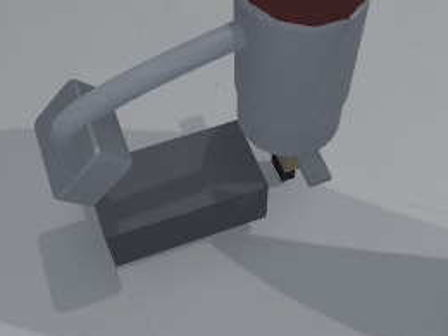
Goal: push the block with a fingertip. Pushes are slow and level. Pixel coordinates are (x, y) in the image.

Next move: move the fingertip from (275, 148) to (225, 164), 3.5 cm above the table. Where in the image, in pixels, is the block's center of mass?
(177, 192)

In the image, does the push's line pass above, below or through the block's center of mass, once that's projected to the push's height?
Through it

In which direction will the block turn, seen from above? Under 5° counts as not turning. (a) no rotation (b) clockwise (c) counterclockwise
a
